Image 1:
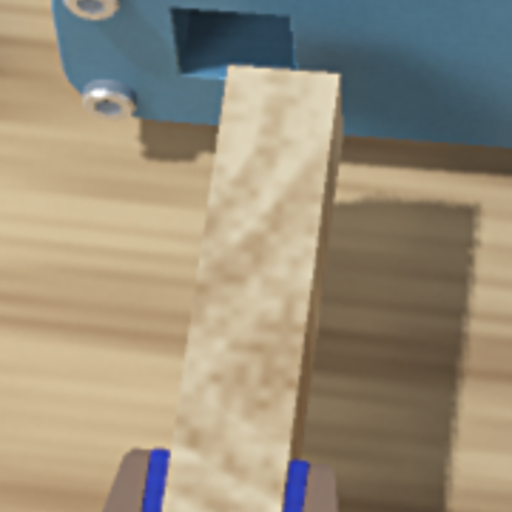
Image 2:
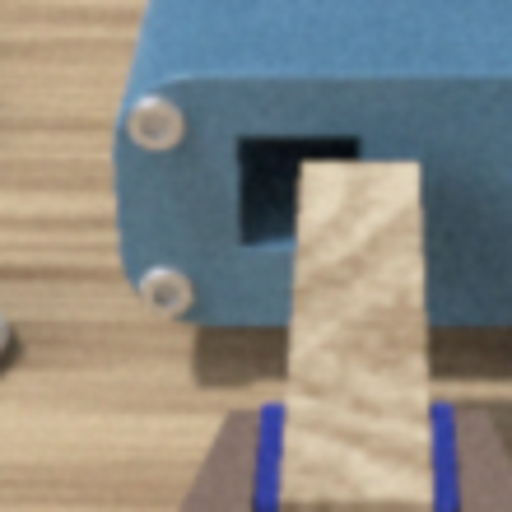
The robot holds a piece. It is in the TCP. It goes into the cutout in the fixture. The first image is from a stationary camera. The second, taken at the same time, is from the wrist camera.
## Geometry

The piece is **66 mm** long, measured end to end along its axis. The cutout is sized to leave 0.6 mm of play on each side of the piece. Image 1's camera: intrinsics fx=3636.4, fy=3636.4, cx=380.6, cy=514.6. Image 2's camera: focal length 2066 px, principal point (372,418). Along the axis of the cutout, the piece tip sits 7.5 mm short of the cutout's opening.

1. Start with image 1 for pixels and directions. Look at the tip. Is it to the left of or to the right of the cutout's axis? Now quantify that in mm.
Right, 7 mm
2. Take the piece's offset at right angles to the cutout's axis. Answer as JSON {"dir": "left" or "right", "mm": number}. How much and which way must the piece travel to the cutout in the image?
{"dir": "left", "mm": 7}
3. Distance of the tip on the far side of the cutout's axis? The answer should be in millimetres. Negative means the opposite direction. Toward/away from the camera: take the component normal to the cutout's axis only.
-2
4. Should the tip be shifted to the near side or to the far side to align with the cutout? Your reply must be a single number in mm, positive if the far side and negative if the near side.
2
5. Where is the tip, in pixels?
(286,100)
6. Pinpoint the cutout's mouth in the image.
(234,46)
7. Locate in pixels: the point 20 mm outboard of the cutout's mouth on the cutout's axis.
(213,191)
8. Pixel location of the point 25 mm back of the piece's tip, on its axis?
(260,285)
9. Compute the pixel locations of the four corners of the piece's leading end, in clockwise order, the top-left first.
(228,65), (339,74), (343,134), (235,126)
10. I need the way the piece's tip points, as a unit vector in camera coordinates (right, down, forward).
[0.11, -0.89, 0.44]
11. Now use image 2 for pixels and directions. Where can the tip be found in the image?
(360,215)
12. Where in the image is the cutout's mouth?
(299,193)
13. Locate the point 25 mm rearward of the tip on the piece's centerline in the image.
(359,324)
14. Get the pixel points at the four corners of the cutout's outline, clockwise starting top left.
(237,137), (359,137), (359,246), (241,246)
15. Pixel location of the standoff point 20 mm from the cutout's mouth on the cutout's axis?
(294,274)
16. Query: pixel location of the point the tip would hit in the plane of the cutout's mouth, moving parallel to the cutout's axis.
(360,185)
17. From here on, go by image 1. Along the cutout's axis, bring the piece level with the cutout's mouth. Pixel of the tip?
(294,46)
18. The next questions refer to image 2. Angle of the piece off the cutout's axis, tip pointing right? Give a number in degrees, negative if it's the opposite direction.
0
